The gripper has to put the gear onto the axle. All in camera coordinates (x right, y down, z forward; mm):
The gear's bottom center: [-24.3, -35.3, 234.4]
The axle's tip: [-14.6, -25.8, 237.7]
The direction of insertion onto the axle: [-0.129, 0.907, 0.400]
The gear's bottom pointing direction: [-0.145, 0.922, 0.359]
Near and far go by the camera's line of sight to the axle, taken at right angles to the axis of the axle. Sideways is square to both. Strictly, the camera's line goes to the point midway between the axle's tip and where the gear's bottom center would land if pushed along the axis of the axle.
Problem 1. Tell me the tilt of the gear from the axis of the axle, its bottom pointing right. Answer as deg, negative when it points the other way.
-1
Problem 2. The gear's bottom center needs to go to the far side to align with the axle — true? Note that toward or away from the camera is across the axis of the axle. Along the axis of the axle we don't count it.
No
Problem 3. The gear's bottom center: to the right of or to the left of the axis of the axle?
Left
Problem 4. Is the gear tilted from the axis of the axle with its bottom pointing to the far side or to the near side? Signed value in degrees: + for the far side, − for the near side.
-2
